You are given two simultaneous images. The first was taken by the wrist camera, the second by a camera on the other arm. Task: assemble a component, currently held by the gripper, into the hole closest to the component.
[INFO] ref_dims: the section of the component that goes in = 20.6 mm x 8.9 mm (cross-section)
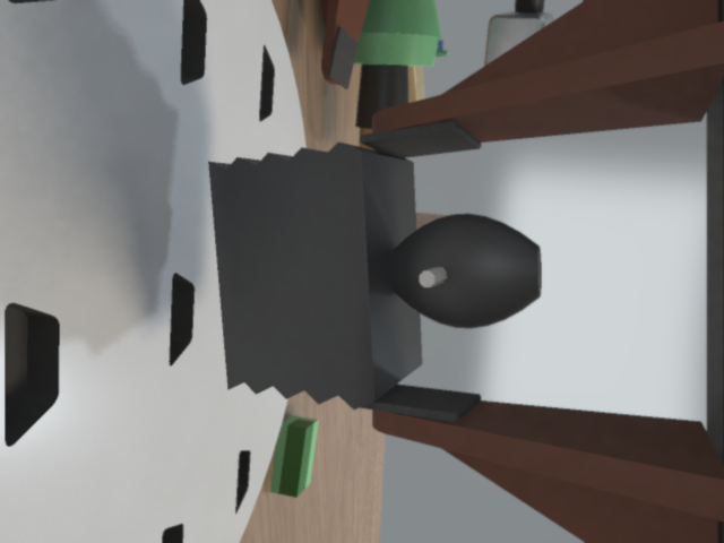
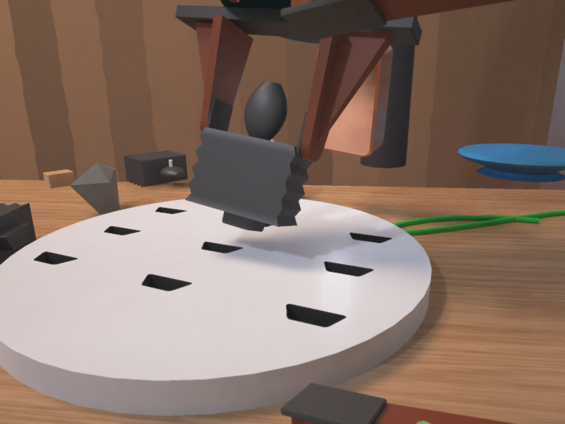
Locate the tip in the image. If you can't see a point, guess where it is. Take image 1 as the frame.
(237, 271)
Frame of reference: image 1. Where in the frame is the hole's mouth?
(182, 316)
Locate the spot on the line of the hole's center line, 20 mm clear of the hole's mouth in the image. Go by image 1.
(264, 328)
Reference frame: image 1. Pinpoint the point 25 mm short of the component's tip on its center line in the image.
(333, 271)
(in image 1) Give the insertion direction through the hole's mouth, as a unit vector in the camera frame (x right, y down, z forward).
[-0.97, -0.11, 0.19]
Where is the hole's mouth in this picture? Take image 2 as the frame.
(218, 247)
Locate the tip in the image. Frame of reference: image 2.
(238, 226)
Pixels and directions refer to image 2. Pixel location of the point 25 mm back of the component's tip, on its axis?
(251, 171)
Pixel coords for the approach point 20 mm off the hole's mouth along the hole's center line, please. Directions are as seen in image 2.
(216, 206)
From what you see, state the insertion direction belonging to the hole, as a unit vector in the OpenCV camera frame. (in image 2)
[0.01, 0.96, 0.29]
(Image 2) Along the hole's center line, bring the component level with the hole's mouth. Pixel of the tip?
(240, 252)
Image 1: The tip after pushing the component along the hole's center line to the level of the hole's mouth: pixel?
(186, 265)
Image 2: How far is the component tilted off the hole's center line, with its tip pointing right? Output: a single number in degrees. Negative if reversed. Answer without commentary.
-16
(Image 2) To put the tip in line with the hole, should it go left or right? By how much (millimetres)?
9.5 mm left
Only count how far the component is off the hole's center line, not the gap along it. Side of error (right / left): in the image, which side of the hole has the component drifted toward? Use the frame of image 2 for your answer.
Right
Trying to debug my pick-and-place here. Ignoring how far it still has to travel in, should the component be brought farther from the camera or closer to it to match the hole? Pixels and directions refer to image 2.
Farther
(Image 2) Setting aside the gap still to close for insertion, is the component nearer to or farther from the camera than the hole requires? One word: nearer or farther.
nearer
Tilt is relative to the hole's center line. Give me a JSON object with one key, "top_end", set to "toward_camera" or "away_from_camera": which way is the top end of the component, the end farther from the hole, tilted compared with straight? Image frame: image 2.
{"top_end": "away_from_camera"}
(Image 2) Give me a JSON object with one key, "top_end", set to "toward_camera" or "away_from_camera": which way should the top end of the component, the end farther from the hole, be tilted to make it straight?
{"top_end": "toward_camera"}
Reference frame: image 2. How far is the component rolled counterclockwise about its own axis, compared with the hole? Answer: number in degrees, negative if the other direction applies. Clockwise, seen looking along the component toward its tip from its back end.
2
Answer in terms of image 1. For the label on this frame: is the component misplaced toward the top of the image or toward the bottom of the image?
Top
